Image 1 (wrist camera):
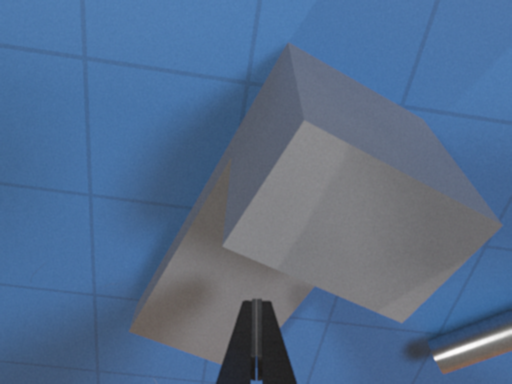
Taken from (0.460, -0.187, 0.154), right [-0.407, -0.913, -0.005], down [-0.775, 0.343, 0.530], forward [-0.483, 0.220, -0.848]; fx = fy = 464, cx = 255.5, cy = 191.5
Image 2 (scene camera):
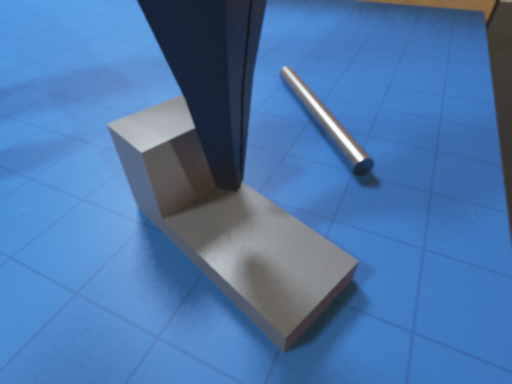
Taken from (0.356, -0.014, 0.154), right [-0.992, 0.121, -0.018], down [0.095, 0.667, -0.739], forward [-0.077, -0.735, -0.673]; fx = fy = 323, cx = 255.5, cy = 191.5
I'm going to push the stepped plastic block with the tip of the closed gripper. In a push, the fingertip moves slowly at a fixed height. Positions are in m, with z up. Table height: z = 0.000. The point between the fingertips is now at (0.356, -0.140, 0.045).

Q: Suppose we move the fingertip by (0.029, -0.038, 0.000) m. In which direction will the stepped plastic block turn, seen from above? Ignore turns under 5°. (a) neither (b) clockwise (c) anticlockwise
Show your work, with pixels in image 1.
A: The push goes from (256, 310) to (337, 204).
In image 1, it goes mostly up.
The center of mass is at (292, 216). Projected to the push's height, it's at (297, 259).
The push's line passes through the center of mass.
Pushing up, through the center of mass, slides it with almost no turn.
Answer: a

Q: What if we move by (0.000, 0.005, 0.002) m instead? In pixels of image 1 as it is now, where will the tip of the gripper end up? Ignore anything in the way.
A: (242, 320)

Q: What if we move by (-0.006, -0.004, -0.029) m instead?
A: (273, 261)
